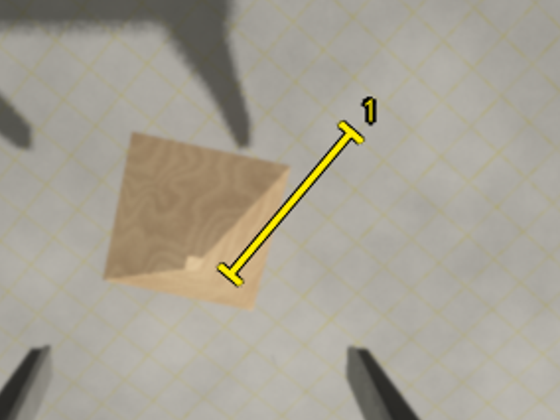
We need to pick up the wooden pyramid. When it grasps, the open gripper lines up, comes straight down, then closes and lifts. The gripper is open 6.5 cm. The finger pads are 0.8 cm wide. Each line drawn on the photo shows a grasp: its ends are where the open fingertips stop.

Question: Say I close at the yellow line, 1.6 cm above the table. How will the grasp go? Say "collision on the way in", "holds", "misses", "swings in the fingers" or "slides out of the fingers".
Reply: collision on the way in
